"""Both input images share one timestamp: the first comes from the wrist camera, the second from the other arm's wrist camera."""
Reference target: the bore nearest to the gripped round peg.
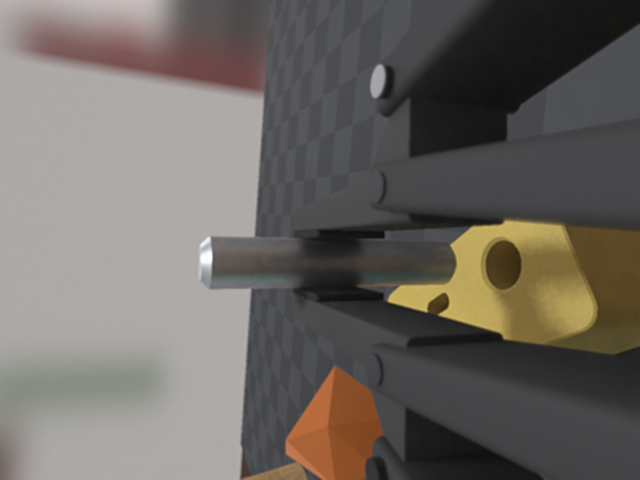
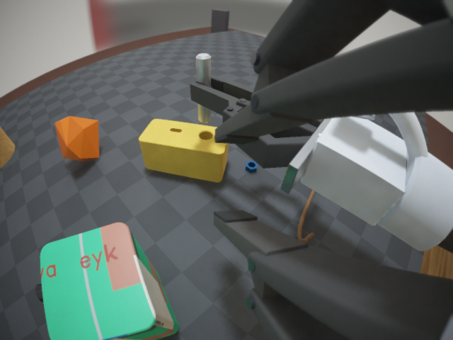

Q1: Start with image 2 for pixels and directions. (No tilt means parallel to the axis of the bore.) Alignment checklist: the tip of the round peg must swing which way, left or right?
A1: left
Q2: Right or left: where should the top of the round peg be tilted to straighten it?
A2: right
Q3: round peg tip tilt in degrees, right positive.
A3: 2
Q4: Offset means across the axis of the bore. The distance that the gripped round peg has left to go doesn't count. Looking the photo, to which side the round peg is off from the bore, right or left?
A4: Left
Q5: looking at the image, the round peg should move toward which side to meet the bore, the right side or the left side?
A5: the right side
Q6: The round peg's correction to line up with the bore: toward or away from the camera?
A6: Toward
